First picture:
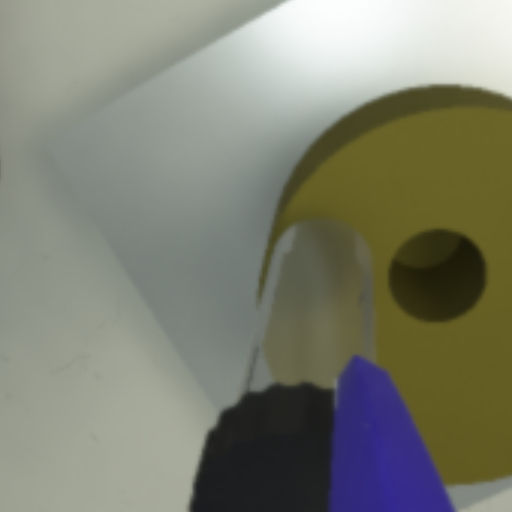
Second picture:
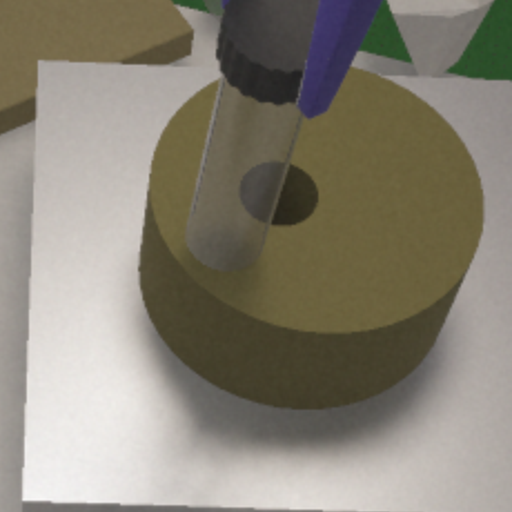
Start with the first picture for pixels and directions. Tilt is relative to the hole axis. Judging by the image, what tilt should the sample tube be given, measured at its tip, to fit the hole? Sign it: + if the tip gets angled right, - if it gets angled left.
-2°
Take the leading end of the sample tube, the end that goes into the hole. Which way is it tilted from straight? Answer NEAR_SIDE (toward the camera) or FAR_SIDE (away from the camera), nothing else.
NEAR_SIDE
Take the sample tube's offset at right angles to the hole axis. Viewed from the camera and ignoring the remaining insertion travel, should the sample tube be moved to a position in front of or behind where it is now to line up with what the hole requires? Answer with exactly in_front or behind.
behind
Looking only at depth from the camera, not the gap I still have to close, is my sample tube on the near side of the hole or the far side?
It's on the near side.
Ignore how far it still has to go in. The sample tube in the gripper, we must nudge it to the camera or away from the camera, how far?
Away from the camera, 10 mm.
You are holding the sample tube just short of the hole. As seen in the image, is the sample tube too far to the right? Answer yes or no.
No
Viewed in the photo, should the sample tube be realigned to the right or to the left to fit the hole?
Right
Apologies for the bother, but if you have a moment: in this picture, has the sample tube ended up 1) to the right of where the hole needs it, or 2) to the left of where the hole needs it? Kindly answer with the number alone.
2
